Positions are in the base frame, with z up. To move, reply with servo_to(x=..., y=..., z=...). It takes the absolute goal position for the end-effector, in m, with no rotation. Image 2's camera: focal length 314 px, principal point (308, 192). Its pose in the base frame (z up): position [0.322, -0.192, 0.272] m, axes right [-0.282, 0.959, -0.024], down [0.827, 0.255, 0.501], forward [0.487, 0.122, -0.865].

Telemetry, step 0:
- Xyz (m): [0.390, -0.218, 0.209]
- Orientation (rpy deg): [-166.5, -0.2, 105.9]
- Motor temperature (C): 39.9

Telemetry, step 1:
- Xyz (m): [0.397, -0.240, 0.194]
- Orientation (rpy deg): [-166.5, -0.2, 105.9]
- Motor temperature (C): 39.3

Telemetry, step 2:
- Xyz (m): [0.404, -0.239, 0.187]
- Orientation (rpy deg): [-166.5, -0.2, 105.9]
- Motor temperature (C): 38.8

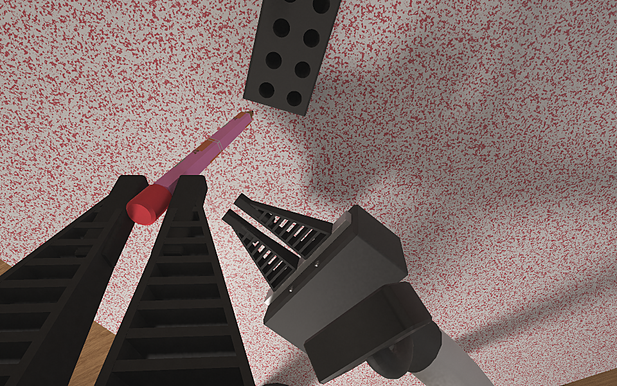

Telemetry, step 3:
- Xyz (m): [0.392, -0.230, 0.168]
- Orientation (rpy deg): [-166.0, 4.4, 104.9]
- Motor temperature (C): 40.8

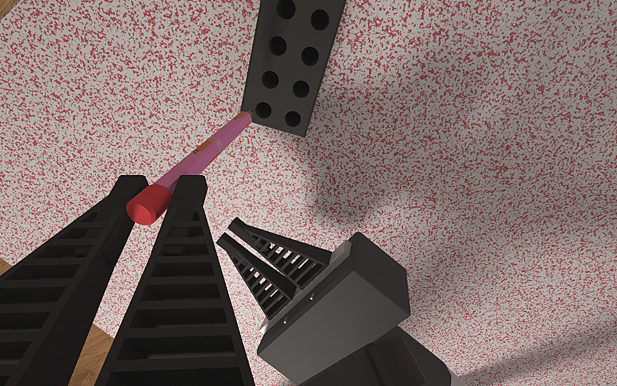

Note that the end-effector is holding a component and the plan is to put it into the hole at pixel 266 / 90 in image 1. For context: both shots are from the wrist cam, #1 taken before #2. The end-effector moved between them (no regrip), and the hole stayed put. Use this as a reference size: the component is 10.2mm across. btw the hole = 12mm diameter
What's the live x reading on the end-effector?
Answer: 0.392
